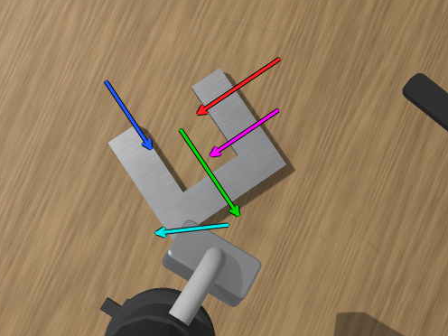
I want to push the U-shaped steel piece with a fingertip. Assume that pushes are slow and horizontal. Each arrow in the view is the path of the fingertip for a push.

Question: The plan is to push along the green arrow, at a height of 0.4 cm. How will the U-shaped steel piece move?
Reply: It slides along with almost no turn.
